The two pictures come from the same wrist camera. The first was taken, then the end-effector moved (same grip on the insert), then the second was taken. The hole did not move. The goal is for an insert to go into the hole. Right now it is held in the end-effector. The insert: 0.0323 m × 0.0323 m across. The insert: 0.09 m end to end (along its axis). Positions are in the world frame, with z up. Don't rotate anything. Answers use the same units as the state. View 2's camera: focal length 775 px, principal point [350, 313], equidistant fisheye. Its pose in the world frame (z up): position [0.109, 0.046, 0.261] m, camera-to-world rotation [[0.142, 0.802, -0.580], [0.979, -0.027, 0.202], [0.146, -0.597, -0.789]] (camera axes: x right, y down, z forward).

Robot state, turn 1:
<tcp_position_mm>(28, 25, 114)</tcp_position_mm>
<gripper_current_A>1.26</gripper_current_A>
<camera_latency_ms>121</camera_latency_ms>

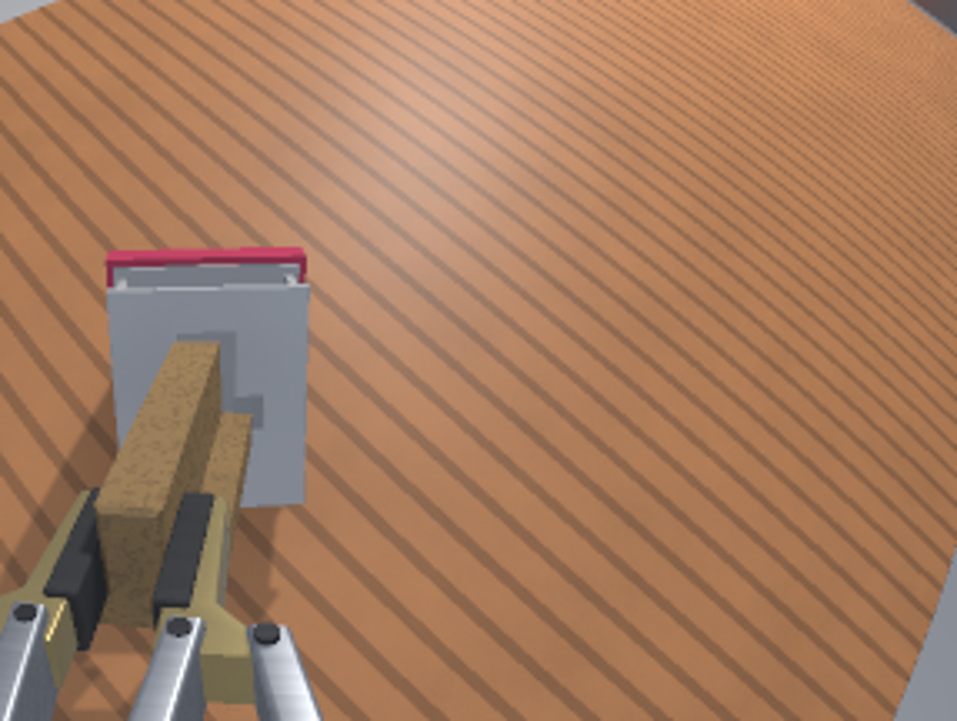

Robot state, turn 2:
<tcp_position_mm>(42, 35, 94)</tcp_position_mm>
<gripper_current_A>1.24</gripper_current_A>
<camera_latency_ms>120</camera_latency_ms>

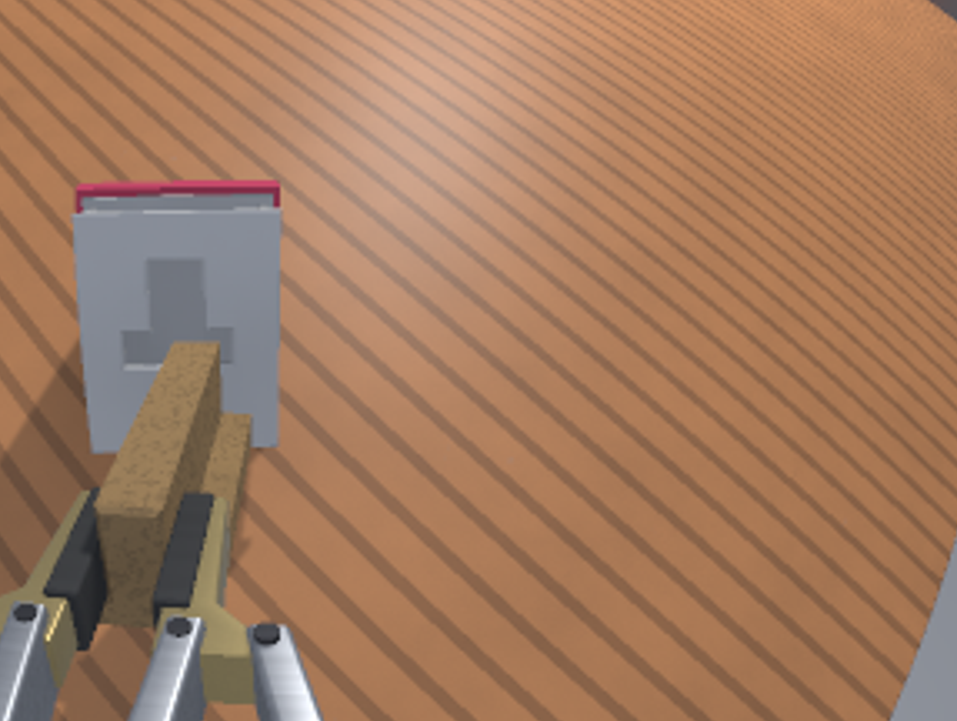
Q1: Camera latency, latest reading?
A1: 120 ms
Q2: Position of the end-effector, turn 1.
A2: (28, 25, 114)
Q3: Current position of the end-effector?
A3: (42, 35, 94)
